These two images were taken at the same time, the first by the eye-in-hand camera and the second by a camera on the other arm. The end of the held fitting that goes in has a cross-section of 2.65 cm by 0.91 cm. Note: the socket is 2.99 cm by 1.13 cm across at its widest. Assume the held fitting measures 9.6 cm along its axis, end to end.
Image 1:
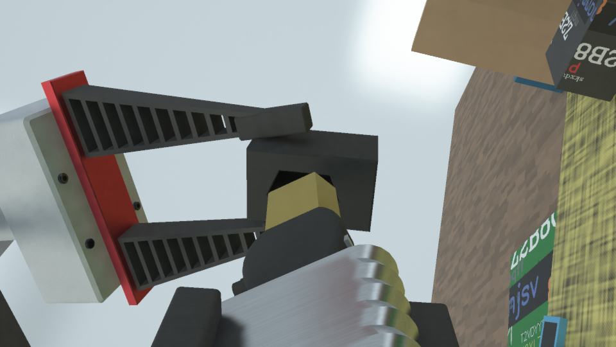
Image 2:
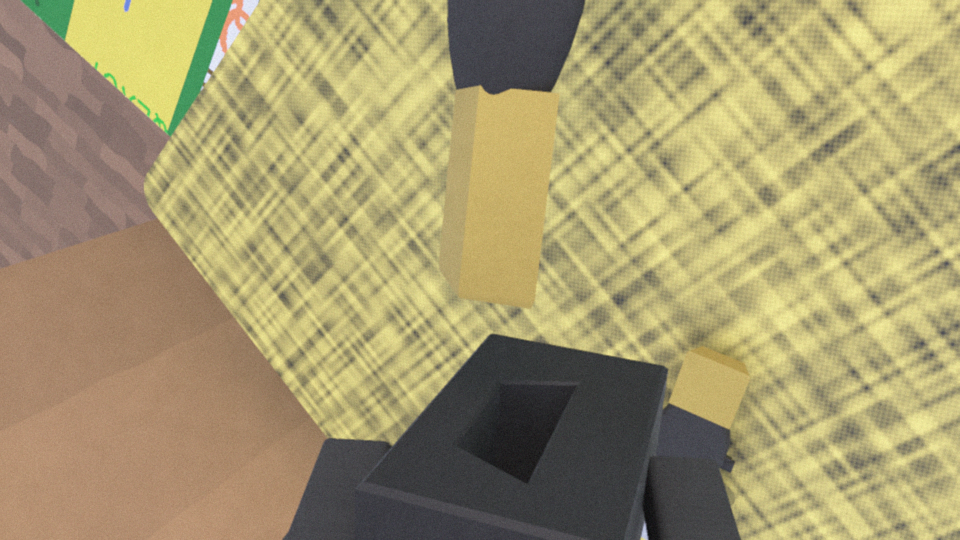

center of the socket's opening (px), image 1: [303, 185]
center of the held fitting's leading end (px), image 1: [297, 191]
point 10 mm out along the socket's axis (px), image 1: [300, 197]
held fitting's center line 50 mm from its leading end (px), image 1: [299, 274]
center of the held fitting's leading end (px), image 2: [478, 285]
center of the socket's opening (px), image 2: [517, 418]
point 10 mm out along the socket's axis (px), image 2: [522, 355]
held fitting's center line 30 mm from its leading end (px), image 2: [502, 66]
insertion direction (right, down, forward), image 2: [-0.06, 0.95, 0.31]
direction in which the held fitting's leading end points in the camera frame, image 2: [-0.11, 0.98, 0.17]
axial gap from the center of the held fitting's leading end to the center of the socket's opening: 19.4 mm
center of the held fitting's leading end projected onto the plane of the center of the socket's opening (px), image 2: [471, 408]
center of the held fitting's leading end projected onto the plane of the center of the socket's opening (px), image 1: [304, 169]
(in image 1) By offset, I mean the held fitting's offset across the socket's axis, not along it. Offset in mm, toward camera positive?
6.9 mm
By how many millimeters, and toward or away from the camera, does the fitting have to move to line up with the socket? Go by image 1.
6.9 mm away from the camera.
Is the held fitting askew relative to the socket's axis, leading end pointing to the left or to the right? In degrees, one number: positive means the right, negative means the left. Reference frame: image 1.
-9
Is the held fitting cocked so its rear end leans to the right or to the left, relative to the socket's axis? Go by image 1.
right
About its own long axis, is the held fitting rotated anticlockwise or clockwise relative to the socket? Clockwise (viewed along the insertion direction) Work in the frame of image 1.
anticlockwise
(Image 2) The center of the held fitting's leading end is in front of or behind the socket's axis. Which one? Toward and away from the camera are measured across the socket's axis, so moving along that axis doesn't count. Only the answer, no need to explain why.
behind
